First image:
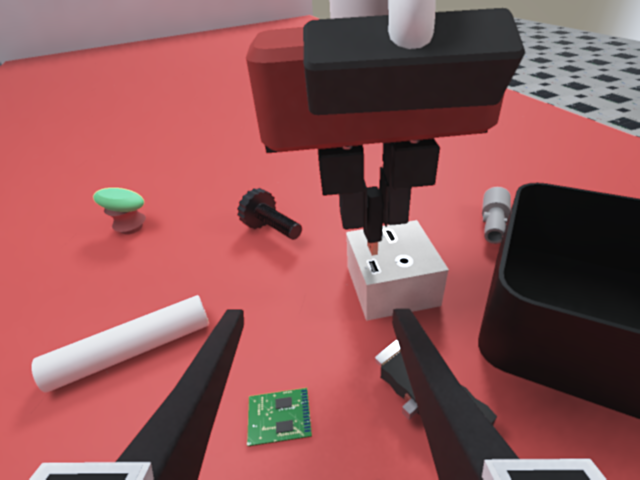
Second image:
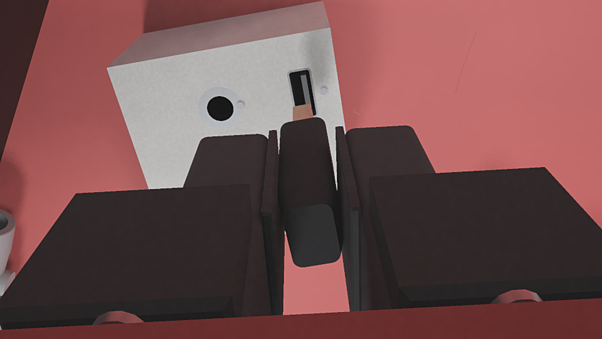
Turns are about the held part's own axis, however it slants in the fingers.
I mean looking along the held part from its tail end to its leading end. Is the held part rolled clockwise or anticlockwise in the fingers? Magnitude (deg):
8° anticlockwise
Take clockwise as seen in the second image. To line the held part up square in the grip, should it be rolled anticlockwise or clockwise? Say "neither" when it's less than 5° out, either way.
Clockwise
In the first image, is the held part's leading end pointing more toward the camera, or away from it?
Away
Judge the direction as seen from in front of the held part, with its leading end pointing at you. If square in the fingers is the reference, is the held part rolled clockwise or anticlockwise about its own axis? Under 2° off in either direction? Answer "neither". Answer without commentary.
Clockwise
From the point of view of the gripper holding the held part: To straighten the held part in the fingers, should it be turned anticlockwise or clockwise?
Clockwise
